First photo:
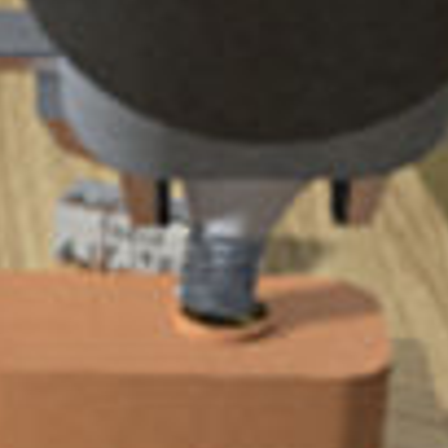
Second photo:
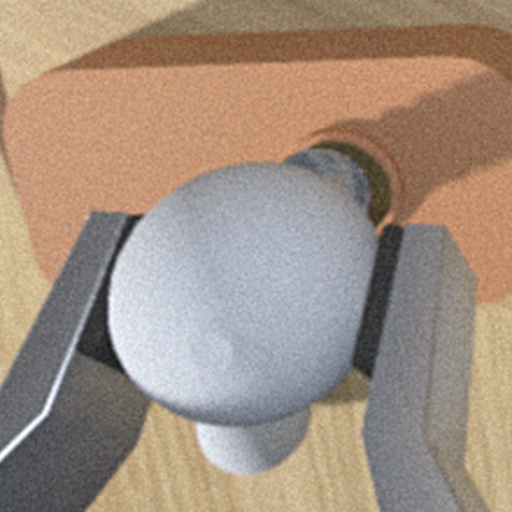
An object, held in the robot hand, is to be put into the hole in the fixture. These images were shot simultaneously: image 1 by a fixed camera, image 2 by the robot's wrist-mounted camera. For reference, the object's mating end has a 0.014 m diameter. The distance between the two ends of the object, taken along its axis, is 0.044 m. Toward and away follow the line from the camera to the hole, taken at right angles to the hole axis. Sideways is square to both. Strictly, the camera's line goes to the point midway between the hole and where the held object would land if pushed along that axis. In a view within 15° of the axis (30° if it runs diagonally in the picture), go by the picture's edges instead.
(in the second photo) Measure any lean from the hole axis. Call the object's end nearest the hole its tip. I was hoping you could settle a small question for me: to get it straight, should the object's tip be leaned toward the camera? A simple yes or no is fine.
Yes
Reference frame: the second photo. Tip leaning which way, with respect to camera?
Away from the camera.
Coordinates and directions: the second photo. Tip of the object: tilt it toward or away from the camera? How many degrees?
Toward, 10°
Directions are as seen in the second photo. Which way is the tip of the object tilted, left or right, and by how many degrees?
Left, 2 degrees
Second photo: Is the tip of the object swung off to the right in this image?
No.
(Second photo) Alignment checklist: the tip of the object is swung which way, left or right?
left
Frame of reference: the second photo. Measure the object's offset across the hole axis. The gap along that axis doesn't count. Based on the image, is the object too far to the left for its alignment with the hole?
Yes
